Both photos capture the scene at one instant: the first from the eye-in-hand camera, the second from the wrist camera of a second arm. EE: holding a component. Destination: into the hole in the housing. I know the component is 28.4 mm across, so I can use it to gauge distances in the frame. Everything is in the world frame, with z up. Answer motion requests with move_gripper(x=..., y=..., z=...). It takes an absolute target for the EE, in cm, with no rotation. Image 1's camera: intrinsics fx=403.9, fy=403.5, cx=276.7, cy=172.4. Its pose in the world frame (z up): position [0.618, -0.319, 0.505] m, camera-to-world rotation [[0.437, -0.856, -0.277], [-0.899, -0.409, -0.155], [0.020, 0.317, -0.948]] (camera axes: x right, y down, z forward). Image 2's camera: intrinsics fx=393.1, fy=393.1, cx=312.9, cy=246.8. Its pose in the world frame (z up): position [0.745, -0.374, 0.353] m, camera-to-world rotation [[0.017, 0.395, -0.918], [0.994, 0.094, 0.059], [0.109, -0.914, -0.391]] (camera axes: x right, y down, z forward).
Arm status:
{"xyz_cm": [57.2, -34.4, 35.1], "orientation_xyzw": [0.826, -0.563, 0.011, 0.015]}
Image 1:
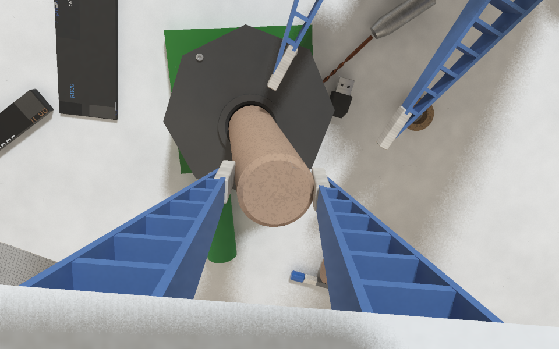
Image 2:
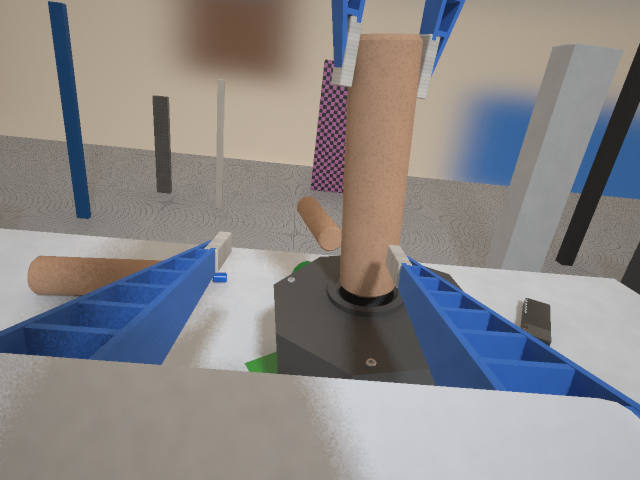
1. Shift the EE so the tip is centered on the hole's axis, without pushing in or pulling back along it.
move_gripper(x=57.2, y=-34.4, z=35.1)
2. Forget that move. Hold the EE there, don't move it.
move_gripper(x=57.2, y=-34.4, z=35.1)
